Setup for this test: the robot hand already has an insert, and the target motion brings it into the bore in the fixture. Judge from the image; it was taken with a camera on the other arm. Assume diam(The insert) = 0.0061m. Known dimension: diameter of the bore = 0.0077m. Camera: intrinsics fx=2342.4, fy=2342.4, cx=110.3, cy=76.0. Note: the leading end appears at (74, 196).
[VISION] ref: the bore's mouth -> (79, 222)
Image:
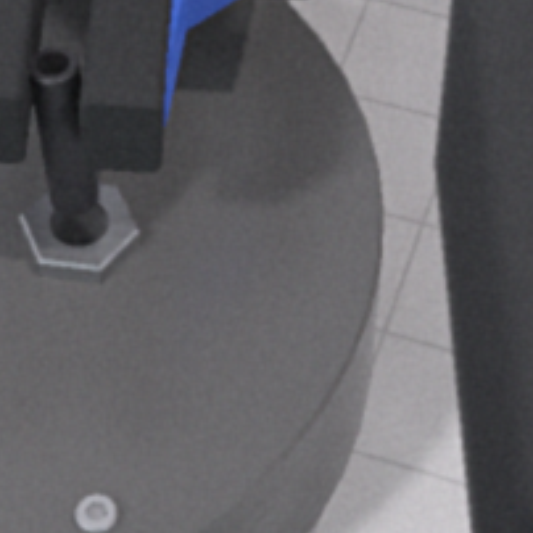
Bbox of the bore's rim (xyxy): [49, 197, 109, 246]
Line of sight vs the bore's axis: 36°
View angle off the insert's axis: 43°
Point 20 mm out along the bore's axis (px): (71, 123)
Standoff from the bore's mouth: 0.8 cm
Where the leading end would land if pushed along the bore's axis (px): (77, 235)
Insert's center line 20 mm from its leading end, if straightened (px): (66, 94)

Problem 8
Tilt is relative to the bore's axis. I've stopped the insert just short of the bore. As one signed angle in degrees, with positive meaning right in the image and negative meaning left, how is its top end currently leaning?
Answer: -3°

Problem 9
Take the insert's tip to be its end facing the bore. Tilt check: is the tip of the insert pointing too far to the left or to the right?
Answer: right

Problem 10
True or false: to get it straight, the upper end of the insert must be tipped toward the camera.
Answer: True

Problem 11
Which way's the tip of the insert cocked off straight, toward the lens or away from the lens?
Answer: Toward

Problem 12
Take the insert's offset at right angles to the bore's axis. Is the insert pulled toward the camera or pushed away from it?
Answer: pulled
